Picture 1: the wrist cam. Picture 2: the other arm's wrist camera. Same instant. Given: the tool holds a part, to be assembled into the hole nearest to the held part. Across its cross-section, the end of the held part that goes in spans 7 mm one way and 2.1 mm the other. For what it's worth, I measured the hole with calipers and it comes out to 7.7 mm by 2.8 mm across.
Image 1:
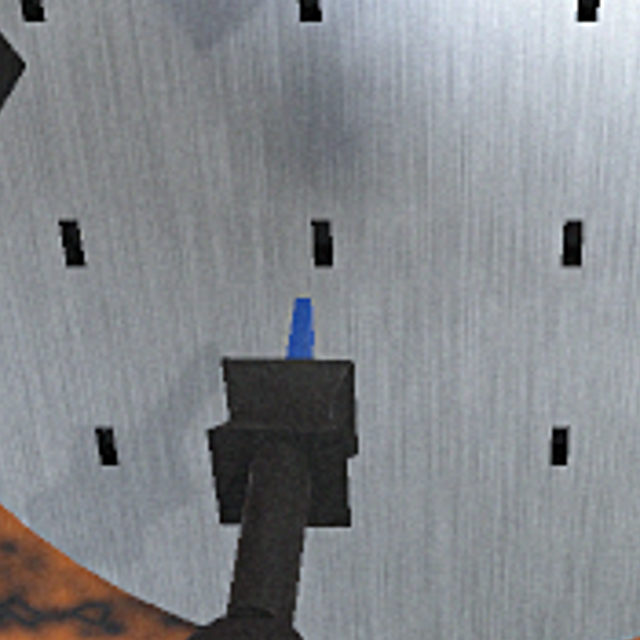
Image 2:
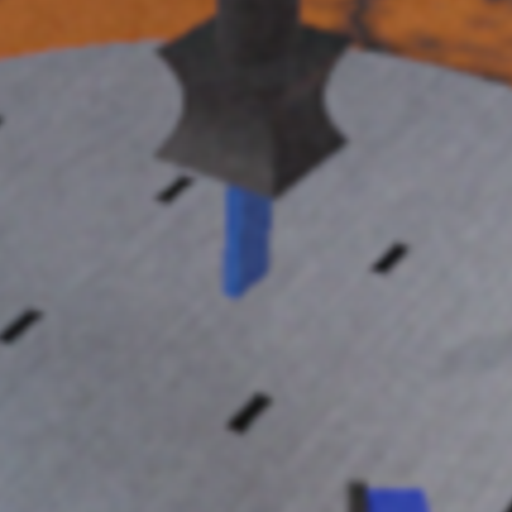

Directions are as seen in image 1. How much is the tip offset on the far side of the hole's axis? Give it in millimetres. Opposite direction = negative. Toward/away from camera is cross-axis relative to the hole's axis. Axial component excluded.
-1
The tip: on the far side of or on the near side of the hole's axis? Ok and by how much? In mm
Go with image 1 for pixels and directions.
1 mm to the near side
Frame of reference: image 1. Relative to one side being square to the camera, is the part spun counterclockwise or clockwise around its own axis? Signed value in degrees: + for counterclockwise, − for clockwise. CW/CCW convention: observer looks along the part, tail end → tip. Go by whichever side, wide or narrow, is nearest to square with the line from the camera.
10
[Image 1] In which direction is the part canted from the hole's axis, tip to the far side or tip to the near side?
near side
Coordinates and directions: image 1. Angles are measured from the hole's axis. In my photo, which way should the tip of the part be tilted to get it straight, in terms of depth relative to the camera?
Away from the camera
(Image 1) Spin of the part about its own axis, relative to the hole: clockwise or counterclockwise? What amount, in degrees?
0°
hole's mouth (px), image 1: (322, 243)
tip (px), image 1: (305, 317)
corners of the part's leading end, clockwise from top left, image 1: (295, 296), (311, 297), (314, 338), (299, 337)
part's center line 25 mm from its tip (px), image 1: (285, 448)
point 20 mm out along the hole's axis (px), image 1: (313, 320)
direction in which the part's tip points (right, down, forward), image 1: [0.03, -0.70, 0.72]
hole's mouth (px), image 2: (249, 413)
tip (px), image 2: (245, 284)
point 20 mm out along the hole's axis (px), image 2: (243, 283)
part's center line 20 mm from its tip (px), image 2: (253, 130)
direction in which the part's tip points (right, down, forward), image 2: [-0.05, 0.84, 0.53]
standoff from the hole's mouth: 21 mm
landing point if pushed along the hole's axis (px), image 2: (252, 420)
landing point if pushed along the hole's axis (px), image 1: (314, 237)
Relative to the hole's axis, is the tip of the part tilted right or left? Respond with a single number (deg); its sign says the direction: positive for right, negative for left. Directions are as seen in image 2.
-5
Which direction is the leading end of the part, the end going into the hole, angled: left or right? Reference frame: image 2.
left
